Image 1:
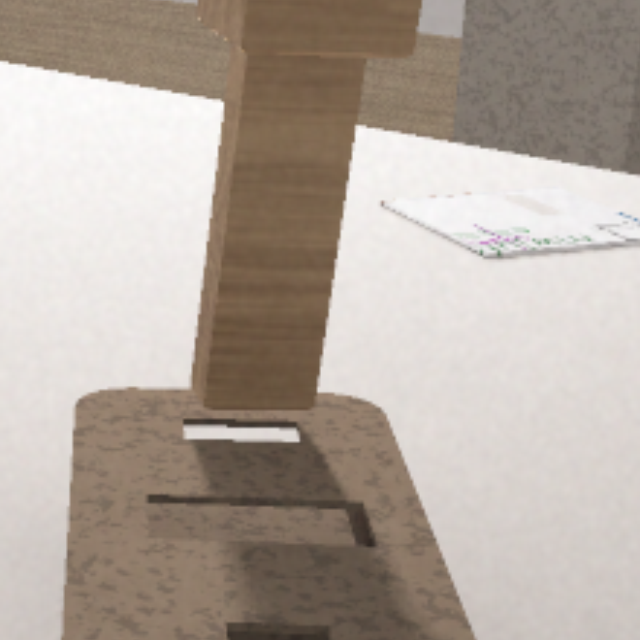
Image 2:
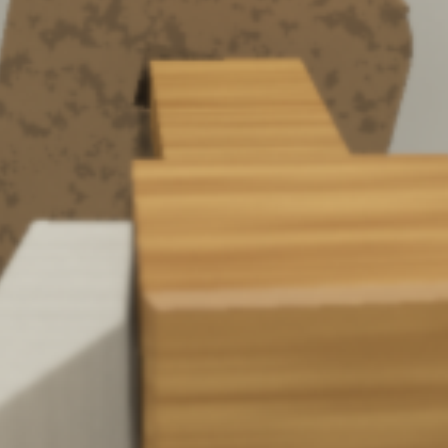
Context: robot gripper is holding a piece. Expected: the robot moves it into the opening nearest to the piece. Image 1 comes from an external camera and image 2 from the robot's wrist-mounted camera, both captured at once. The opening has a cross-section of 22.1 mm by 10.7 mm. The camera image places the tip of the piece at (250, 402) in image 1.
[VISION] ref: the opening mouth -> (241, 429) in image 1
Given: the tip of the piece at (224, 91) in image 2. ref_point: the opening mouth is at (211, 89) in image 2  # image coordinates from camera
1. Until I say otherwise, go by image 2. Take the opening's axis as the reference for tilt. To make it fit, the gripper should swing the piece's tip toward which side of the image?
Right
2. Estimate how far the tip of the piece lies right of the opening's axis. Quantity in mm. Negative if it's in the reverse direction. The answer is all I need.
+2
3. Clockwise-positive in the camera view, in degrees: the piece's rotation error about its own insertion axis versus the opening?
-12°
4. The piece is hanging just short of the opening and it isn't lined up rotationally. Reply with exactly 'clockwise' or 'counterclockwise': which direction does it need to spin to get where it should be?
clockwise
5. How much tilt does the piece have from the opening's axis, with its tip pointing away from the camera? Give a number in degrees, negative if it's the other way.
-2
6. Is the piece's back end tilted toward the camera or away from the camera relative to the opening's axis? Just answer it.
Away
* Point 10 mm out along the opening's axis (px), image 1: (244, 381)
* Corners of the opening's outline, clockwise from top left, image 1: (182, 418), (297, 421), (302, 441), (184, 438)
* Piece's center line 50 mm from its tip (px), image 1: (284, 150)
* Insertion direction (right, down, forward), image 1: [0.02, 0.94, 0.33]
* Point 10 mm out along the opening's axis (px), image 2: (212, 108)
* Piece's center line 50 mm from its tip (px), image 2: (263, 220)
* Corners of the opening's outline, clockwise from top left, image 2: (146, 41), (290, 71), (274, 137), (132, 108)
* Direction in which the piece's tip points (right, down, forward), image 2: [-0.07, -0.29, 0.95]
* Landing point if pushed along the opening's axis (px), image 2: (223, 82)
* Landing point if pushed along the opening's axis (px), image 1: (249, 427)
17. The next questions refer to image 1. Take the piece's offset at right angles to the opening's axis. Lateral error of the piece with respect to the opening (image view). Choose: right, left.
Right
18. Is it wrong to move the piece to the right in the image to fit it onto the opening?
Yes
